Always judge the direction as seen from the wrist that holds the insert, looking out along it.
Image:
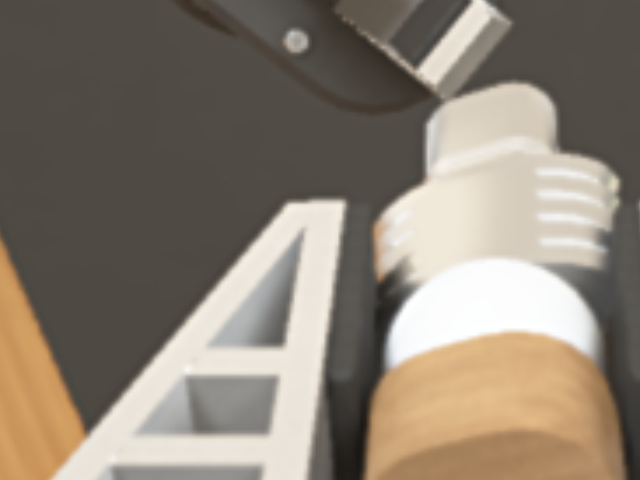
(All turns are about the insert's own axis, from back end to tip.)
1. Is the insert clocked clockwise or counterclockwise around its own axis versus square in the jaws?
counterclockwise
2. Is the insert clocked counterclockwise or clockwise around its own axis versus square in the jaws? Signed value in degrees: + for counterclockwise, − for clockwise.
19
